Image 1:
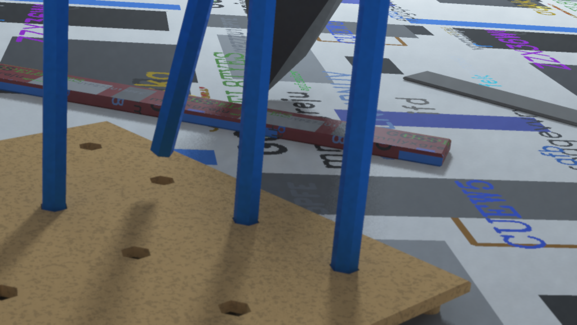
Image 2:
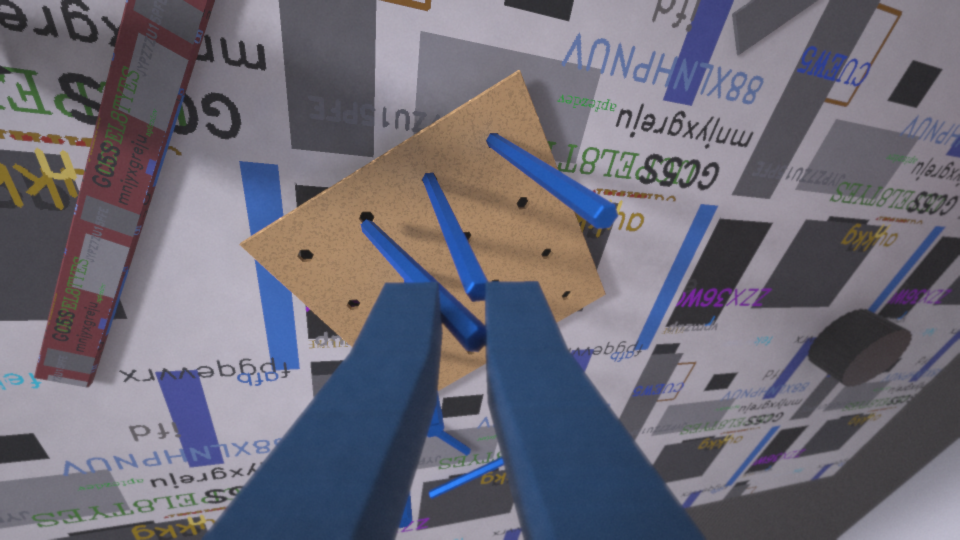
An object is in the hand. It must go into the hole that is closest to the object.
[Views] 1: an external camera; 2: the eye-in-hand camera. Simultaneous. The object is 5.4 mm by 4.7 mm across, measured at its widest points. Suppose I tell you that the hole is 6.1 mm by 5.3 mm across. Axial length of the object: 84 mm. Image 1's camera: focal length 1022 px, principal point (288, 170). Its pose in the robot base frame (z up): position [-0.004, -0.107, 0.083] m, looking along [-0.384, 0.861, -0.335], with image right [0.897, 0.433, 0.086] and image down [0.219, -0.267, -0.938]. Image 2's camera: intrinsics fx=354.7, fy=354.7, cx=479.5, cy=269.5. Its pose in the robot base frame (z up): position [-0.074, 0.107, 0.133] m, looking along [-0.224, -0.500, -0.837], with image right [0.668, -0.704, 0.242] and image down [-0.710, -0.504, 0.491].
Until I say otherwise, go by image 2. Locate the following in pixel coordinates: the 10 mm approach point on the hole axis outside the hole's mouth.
(366, 228)
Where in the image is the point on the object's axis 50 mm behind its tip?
(413, 273)
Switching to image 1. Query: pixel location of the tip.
(161, 152)
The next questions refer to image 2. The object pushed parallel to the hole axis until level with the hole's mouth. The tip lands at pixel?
(368, 219)
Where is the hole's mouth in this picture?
(367, 218)
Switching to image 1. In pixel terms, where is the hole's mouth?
(162, 180)
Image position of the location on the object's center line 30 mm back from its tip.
(192, 33)
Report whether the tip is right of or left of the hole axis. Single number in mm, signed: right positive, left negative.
0
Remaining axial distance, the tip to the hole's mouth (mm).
7 mm
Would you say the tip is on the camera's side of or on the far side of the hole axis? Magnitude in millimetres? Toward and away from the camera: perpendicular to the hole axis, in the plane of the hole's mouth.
0 mm
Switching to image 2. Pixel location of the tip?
(367, 226)
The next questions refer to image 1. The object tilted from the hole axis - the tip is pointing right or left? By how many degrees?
left, 10.1 degrees
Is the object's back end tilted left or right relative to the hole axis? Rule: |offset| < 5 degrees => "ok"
right
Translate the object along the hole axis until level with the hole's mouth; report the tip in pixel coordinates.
(160, 180)
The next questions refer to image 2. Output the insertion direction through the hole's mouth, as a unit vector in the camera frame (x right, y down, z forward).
[-0.24, -0.49, 0.84]
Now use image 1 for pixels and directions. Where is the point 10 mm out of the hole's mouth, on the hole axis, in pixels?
(164, 138)
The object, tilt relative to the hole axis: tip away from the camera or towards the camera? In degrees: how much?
away, 13.3 degrees
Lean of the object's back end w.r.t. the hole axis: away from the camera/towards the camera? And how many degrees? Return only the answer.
towards, 13.3 degrees
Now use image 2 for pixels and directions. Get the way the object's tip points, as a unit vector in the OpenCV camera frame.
[-0.48, -0.33, 0.81]
